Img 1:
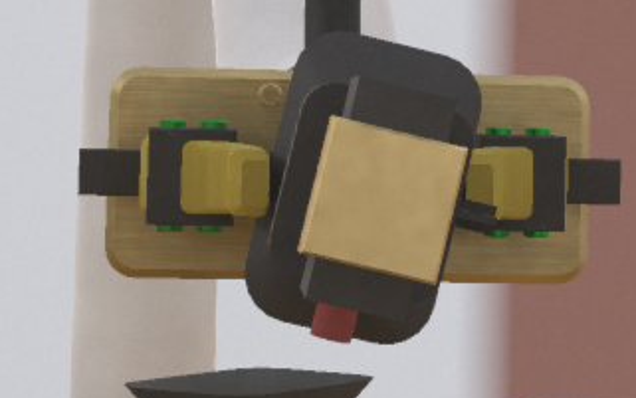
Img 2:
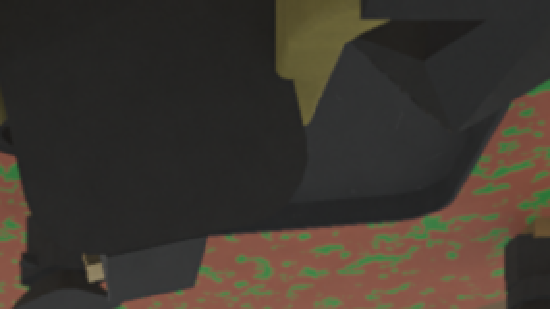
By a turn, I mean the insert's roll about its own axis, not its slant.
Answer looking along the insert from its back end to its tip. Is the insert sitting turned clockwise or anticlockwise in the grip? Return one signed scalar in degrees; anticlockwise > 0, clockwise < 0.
12.3
